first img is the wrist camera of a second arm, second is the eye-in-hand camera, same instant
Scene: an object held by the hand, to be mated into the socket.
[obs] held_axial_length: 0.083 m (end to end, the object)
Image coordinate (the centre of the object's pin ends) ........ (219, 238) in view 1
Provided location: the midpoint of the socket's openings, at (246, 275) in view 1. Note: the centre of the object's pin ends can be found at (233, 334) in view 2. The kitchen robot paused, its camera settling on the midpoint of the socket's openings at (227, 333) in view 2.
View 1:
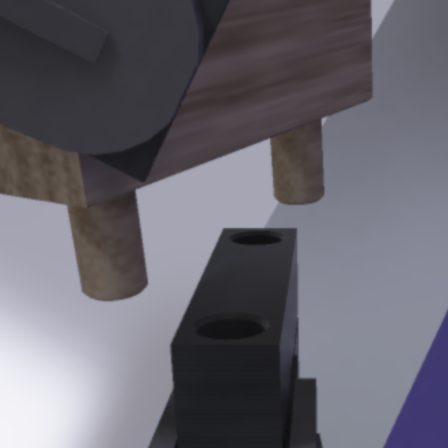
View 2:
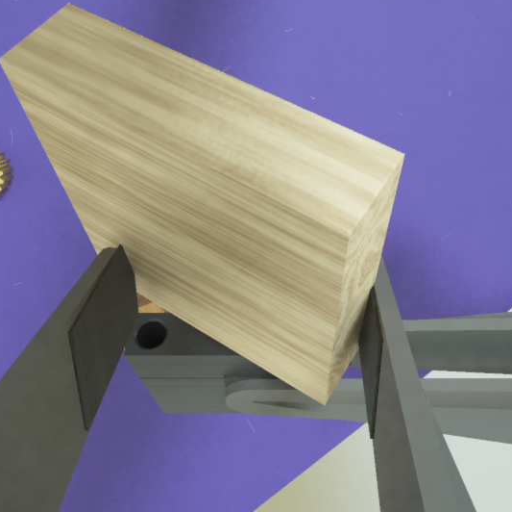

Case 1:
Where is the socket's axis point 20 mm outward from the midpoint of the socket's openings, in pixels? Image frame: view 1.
(240, 134)

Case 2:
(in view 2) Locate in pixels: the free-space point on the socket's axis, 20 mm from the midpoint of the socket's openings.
(214, 297)

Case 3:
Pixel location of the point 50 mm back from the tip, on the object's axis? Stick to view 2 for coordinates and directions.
(213, 227)

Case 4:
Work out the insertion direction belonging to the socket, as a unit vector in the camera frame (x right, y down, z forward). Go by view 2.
[0.07, 0.57, 0.82]

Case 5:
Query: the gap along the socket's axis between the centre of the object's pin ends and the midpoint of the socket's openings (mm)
6.2 mm

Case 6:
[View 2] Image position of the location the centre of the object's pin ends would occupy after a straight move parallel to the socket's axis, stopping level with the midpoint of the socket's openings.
(237, 344)

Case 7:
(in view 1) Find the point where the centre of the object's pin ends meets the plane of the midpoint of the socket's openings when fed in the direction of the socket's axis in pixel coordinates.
(221, 281)

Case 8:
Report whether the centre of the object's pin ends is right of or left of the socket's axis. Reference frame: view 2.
right

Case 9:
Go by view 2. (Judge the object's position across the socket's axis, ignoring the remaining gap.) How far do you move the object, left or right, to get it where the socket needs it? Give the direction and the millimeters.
1.6 mm left

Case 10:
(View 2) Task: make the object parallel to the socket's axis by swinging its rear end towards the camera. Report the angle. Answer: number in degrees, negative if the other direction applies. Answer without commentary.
-3.4

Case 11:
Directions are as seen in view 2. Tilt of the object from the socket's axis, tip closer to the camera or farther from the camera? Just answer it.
farther

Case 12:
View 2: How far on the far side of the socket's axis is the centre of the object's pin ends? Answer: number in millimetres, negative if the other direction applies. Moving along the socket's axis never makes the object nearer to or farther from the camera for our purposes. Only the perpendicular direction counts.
-4.1

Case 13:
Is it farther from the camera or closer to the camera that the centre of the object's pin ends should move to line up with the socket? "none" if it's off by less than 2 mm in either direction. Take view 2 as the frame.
farther

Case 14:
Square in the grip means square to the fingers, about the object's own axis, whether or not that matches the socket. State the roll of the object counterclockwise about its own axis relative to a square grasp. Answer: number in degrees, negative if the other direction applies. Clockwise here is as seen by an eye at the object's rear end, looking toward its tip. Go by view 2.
-30.3

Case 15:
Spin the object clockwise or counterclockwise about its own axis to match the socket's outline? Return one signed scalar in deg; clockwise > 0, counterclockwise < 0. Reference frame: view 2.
-30.3

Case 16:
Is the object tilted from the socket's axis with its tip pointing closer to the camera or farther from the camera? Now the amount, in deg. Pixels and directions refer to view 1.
farther, 3.7°

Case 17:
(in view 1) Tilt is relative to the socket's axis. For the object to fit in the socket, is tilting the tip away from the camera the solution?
No
